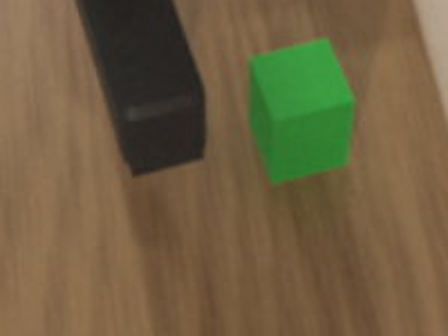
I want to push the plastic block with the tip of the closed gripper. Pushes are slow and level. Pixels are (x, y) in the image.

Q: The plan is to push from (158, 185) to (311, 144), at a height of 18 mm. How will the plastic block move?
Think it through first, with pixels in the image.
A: In the image, it goes mostly right.
The center of mass is at (298, 112). Projected to the push's height, it's at (298, 117).
The push's line passes below the center of mass.
Pushing right, below the center of mass, turns it counterclockwise.
Answer: It slides, and turns counterclockwise by about 35° (seen from above).
